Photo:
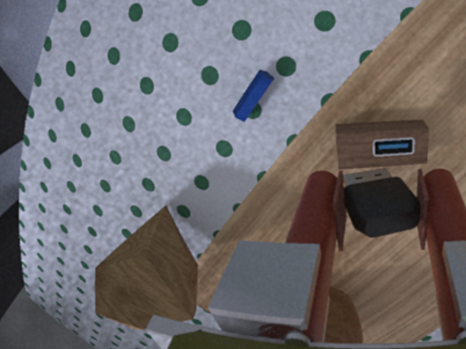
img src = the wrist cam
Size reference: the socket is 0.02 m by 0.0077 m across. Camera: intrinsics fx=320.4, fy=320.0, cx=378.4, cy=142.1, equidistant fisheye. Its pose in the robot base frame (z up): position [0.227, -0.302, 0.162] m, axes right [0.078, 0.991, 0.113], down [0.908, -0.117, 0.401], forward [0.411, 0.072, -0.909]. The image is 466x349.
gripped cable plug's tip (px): (365, 177)
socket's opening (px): (393, 147)
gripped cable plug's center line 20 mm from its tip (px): (379, 201)
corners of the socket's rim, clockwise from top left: (374, 141), (413, 139), (412, 152), (374, 154)
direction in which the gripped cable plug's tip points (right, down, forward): [-0.30, -0.36, 0.88]
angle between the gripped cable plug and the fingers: 18 deg
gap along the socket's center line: 26.9 mm
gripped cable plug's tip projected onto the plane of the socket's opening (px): (361, 151)
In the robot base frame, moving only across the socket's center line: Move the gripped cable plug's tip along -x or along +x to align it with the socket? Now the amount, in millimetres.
0.3 mm -x
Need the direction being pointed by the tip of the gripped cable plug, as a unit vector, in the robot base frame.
[0.01, -0.20, -0.98]
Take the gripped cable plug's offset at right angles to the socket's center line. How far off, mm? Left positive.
16.8 mm
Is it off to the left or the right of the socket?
left
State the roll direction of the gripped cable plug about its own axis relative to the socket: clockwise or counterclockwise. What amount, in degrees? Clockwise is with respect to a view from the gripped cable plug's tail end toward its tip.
0 deg
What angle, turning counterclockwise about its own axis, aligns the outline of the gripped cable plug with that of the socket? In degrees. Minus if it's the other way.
0
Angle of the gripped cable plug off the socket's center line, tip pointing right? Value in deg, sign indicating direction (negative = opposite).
-11
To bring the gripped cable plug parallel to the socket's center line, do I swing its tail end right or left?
left
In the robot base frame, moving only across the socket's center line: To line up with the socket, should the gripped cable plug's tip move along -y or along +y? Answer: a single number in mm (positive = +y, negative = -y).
16.9
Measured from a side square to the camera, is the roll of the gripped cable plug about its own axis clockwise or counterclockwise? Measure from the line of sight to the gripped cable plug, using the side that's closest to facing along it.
clockwise
